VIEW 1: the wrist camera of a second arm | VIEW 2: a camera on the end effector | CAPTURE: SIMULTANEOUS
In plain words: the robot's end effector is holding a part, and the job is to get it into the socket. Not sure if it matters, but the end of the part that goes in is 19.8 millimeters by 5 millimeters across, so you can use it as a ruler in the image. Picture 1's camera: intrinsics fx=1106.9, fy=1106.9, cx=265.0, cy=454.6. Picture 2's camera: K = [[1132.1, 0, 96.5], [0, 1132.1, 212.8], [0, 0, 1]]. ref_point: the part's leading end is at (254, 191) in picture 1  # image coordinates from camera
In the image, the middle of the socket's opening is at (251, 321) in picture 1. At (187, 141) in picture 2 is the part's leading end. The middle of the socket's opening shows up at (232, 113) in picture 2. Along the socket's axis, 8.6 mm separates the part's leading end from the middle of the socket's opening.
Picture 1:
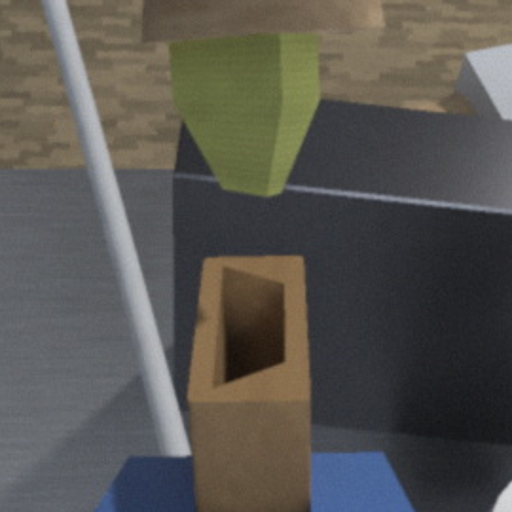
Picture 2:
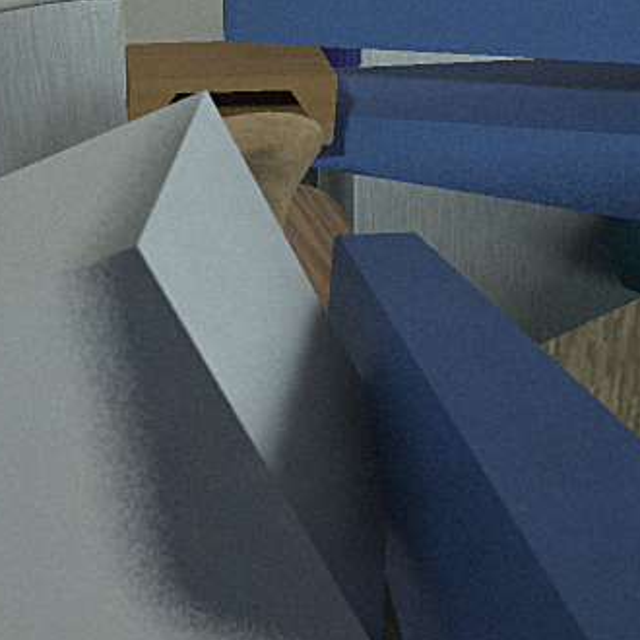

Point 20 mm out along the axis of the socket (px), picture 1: (242, 70)
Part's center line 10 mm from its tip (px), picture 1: (248, 61)
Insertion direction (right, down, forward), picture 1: [0.02, 0.82, 0.58]
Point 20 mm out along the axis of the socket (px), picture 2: (257, 189)
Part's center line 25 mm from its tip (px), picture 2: (137, 255)
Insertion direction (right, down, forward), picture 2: [-0.02, -0.47, 0.88]
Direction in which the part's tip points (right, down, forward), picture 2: [0.25, -0.48, 0.84]
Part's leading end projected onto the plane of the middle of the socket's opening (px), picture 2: (181, 111)
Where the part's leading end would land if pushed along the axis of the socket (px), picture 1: (257, 286)

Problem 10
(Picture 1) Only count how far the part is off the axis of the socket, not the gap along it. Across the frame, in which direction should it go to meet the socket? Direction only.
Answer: left

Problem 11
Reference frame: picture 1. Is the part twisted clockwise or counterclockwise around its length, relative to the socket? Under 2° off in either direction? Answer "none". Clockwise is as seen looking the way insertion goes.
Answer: Counterclockwise

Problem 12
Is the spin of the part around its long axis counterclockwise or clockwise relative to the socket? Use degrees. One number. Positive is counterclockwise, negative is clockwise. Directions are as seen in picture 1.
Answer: 28

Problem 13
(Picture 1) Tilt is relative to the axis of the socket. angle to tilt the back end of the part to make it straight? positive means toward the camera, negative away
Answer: +16°

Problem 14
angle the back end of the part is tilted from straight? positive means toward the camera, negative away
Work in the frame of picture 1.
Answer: -16°

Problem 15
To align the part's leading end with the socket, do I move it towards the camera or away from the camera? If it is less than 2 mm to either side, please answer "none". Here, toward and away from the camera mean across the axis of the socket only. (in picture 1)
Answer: Towards

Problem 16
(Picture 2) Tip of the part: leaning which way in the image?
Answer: Right

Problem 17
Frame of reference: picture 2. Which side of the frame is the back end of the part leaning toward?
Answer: Left
